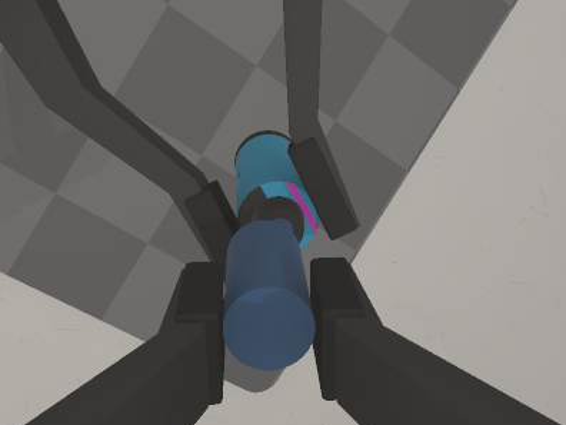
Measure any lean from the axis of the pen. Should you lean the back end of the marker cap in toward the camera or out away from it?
away

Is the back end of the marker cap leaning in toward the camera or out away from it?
toward

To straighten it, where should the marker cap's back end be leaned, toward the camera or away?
It should be leaned away from the camera.

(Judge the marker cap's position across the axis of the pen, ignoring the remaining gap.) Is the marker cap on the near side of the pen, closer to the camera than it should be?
No

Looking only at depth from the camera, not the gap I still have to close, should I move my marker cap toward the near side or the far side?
Toward the near side.

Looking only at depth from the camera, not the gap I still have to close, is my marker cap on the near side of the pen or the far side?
It's on the far side.

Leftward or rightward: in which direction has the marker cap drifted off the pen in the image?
Leftward

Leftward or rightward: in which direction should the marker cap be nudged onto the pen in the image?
Rightward
